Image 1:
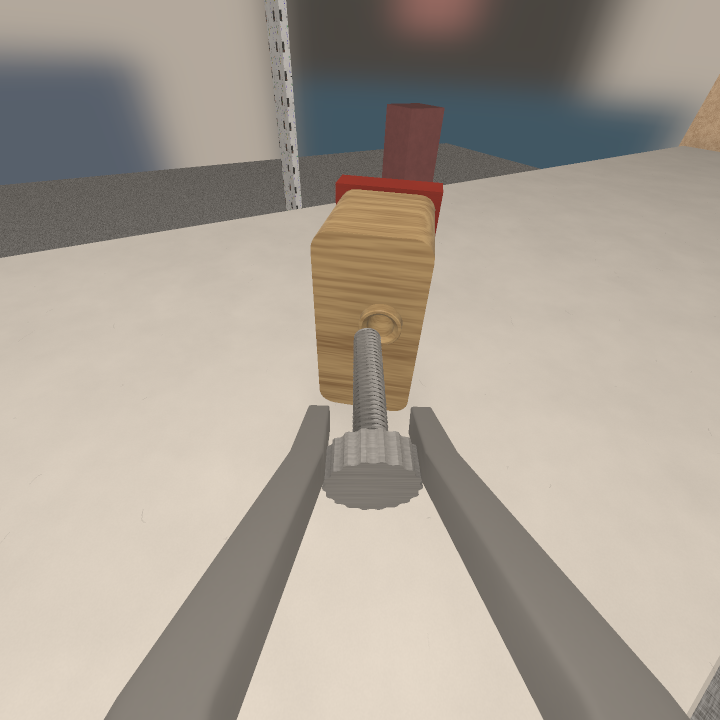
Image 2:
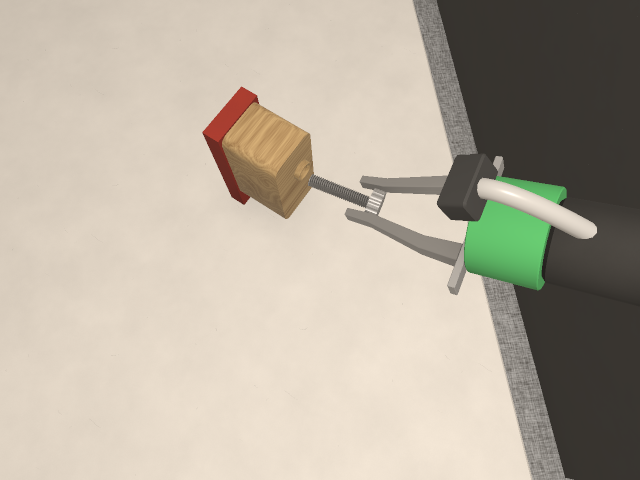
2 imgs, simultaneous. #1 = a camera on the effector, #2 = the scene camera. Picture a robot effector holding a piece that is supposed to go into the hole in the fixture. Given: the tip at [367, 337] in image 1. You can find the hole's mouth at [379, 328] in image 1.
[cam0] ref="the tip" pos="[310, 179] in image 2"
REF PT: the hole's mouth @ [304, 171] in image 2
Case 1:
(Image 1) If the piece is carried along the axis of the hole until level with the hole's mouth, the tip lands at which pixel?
[370, 325]
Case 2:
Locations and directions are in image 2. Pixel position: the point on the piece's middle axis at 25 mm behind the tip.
[335, 189]
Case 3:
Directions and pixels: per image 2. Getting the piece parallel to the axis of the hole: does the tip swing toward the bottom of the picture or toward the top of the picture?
Up
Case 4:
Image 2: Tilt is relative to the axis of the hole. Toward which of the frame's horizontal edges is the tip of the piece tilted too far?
Toward the bottom edge
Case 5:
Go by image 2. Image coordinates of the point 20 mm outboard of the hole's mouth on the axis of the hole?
[323, 182]
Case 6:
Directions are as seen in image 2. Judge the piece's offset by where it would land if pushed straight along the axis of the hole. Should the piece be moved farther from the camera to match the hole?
Yes
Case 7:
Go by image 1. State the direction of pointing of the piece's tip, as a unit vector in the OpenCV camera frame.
[-0.01, -0.67, 0.74]
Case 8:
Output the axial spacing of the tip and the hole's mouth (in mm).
9.2
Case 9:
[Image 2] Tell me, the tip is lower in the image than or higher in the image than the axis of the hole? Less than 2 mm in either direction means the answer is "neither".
Lower
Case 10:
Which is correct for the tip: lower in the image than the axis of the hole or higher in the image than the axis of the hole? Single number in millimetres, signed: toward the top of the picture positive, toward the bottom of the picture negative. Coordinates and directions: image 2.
-3.7
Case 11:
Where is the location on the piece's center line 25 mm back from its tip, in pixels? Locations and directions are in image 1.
[368, 379]
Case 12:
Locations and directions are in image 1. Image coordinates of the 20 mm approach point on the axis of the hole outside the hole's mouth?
[373, 357]
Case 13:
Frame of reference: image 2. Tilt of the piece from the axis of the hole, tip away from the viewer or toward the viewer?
Toward
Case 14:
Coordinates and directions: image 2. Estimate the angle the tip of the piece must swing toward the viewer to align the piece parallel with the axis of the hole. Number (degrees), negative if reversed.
-4
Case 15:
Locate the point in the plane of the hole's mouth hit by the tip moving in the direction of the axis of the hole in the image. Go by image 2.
[302, 174]
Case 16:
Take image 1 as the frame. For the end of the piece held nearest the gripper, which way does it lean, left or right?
right
